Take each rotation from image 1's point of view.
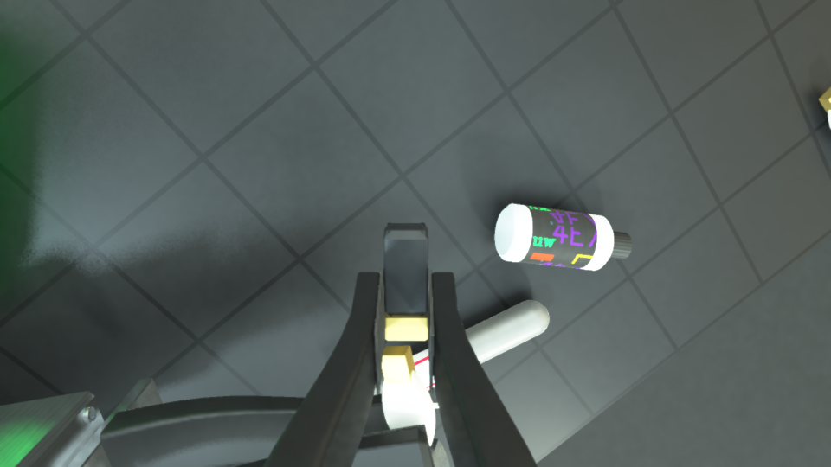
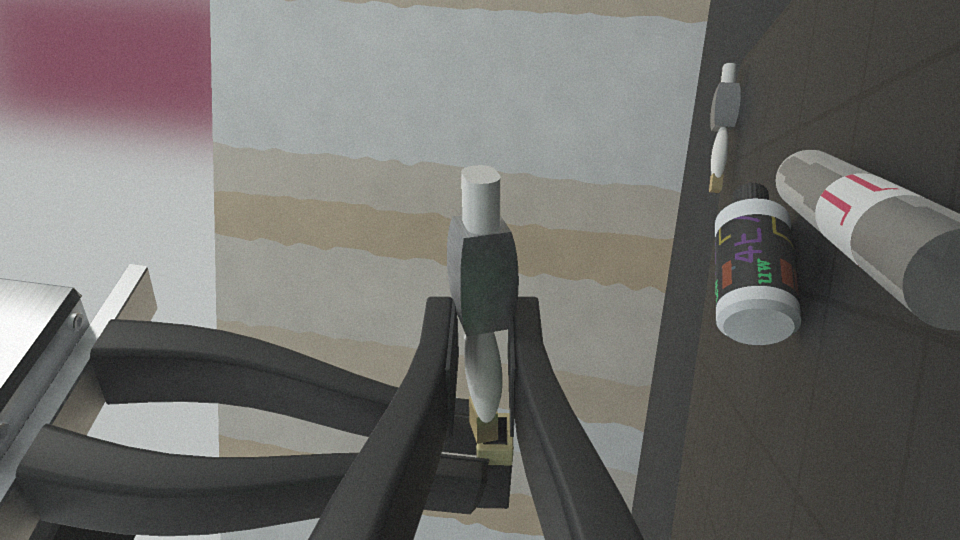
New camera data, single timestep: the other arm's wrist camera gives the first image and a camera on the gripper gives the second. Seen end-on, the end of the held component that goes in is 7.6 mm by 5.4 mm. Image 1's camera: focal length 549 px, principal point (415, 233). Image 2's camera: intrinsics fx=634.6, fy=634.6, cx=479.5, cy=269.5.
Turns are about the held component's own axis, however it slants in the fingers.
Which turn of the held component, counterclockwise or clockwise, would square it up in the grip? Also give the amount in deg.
Counterclockwise, 16°
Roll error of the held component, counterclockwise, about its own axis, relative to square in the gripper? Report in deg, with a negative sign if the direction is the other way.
-16
